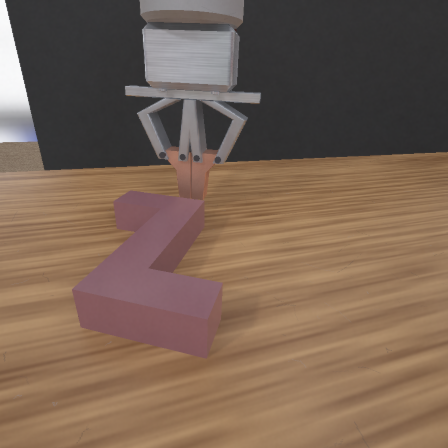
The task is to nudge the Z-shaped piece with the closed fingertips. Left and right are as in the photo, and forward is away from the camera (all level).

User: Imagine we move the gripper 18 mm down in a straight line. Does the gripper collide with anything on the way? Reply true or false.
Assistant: true
